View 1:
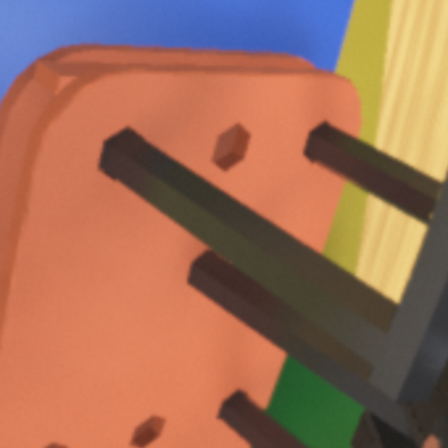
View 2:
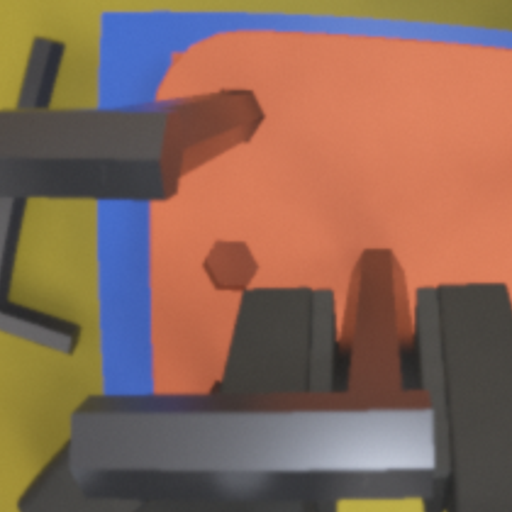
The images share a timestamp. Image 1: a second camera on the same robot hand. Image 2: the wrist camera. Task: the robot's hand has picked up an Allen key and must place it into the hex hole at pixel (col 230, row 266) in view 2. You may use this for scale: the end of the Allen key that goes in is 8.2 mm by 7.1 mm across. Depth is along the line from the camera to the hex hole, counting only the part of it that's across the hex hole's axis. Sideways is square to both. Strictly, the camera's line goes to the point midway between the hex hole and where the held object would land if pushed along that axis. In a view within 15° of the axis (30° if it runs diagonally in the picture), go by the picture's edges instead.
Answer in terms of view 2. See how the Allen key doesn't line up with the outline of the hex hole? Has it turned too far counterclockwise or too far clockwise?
counterclockwise

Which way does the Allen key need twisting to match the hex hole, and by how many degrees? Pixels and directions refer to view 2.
Clockwise, 5°

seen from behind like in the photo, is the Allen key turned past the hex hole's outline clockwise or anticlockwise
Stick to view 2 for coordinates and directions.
anticlockwise

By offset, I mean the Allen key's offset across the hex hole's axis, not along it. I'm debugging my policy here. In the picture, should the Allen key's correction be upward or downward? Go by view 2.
Upward

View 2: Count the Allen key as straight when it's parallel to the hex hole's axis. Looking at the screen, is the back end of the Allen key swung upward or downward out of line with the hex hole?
upward

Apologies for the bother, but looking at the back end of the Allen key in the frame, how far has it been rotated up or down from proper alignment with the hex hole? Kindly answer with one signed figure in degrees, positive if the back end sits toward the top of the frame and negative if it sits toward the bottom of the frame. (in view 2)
+3°

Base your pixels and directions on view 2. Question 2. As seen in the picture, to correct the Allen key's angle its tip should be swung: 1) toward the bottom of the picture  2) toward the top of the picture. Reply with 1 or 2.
2

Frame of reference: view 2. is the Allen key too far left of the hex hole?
no
